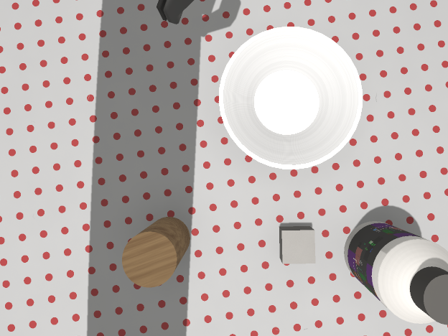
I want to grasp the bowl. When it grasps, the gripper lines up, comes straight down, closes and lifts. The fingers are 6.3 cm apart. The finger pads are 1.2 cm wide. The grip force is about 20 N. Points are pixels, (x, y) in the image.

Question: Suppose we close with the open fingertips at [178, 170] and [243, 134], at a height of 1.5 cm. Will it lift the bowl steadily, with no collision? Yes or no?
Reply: No
